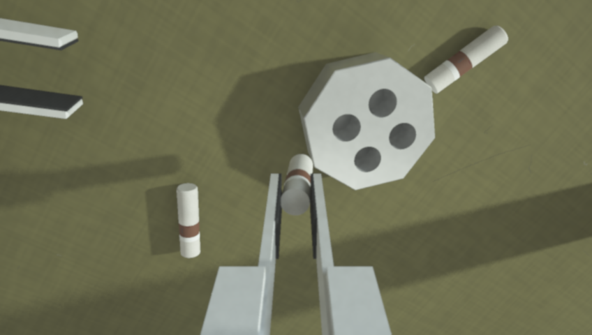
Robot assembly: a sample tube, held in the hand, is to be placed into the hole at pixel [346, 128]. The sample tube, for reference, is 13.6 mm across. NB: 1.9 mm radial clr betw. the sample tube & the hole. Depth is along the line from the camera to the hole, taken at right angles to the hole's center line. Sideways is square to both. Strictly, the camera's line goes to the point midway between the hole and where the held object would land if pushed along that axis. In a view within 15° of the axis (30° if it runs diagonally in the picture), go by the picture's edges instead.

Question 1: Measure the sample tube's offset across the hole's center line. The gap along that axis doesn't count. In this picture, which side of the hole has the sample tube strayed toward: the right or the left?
It has strayed toward the left.

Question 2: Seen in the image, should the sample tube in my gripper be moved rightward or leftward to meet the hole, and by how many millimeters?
Rightward, 33.9 mm

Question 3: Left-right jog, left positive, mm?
-33.9 mm

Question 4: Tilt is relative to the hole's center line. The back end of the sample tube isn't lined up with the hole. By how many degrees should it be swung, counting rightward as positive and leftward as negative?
+8°

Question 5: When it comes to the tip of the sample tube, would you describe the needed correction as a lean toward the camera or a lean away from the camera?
Toward

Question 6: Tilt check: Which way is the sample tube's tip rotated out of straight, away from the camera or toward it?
The tip is rotated 8° away from the camera.

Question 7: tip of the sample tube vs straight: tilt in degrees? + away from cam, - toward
+8°

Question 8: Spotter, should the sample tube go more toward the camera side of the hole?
Yes

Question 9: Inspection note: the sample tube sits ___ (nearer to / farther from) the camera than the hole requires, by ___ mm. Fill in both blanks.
Farther from, 2.1 mm
